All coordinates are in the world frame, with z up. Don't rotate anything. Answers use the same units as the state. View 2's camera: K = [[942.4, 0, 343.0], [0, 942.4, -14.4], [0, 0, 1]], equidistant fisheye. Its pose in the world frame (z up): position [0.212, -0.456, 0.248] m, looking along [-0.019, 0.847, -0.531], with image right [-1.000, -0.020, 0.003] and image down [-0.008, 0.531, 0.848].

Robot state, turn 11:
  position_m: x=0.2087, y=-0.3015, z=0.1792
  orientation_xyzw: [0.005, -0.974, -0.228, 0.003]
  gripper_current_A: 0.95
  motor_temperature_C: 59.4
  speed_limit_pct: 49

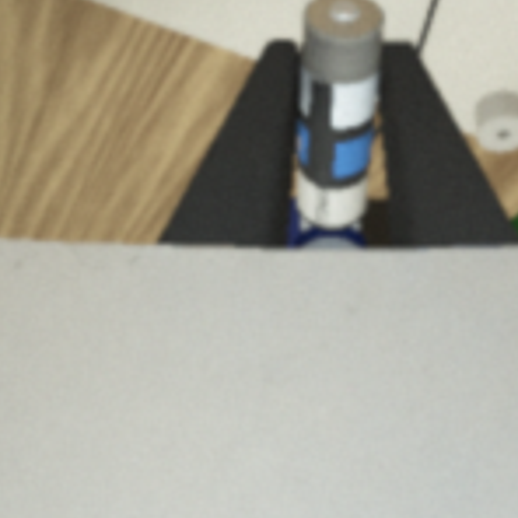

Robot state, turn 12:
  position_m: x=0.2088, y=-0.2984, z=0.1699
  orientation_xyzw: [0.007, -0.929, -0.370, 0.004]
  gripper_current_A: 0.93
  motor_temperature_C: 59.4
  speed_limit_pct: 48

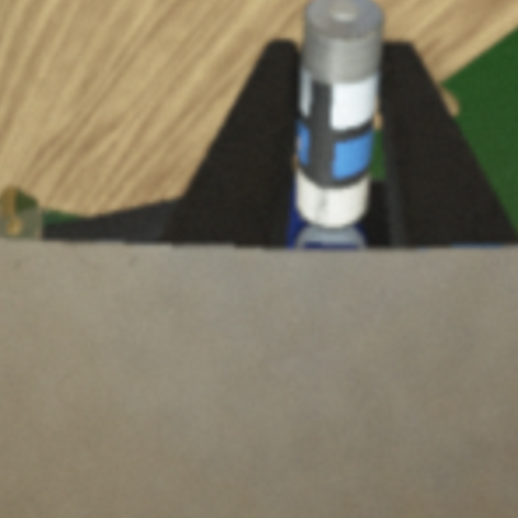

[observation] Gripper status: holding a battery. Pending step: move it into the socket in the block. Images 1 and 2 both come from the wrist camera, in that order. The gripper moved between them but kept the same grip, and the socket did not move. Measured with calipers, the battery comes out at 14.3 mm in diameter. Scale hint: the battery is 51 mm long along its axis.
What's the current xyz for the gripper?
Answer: x=0.2088, y=-0.2984, z=0.1699
